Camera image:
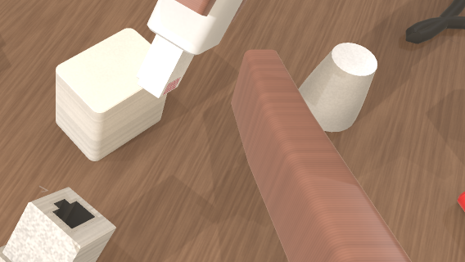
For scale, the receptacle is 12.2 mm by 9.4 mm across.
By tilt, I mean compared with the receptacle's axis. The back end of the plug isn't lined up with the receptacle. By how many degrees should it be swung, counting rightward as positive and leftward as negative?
+2.8°
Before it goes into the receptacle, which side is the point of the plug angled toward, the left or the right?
It's angled toward the right.
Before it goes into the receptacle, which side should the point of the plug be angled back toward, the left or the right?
It should be angled back toward the left.
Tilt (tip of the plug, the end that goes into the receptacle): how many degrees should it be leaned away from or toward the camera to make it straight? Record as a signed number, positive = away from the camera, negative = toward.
-8.7°
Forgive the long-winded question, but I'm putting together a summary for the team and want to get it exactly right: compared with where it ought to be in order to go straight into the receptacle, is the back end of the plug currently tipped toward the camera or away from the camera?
Toward
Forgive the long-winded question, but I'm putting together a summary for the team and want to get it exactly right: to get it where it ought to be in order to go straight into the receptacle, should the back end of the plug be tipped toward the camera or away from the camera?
Away
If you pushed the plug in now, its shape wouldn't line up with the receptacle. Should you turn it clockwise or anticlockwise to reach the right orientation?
Turn it clockwise.
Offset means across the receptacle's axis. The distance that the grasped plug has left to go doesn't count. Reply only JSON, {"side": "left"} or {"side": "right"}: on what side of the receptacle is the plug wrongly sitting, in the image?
{"side": "right"}
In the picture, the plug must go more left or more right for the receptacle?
More left
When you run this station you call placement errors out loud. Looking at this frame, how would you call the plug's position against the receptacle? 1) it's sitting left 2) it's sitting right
2
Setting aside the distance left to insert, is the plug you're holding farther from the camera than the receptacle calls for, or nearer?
Farther
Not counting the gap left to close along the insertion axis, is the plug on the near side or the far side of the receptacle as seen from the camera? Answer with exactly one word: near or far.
far
